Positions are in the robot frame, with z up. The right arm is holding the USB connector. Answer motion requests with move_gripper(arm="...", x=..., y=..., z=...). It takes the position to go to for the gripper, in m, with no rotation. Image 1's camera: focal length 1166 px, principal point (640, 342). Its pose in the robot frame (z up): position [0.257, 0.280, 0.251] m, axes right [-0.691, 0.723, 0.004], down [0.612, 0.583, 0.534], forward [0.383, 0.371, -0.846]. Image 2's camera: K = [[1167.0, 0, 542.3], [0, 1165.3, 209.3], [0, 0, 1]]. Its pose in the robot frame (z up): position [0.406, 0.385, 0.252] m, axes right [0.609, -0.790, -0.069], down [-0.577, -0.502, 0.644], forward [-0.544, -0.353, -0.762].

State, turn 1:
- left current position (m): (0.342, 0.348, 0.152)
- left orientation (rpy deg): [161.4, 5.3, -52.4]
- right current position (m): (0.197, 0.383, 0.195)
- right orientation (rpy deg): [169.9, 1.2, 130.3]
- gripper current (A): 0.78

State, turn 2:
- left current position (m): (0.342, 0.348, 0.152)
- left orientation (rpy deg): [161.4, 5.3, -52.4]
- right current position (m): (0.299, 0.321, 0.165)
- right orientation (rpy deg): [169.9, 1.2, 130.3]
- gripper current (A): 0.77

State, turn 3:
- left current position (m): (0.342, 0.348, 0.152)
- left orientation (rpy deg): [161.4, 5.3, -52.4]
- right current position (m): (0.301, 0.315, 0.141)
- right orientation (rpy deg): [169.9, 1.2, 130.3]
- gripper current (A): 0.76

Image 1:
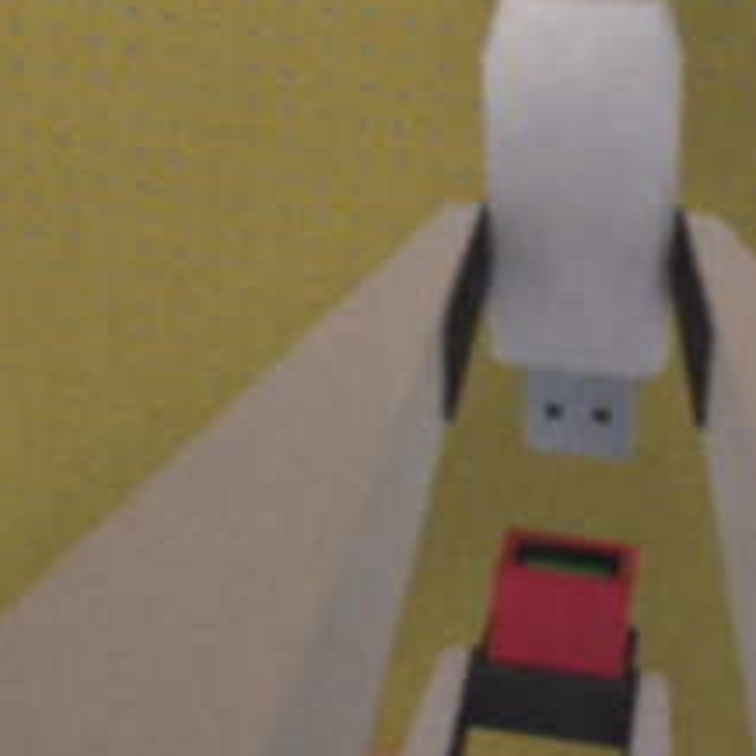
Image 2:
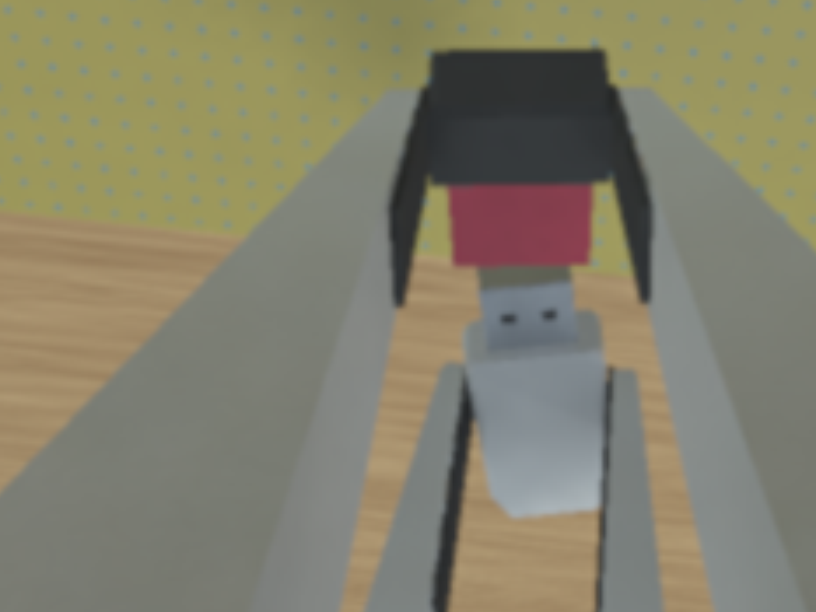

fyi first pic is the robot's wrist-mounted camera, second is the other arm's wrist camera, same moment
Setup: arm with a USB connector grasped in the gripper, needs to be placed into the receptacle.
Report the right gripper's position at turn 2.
(0.299, 0.321, 0.165)
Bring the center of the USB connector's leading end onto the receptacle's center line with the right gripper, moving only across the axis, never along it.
move_gripper(arm="right", x=0.301, y=0.315, z=0.147)
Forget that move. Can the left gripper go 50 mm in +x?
move_gripper(arm="left", x=0.392, y=0.348, z=0.152)
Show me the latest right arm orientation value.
[169.9, 1.2, 130.3]
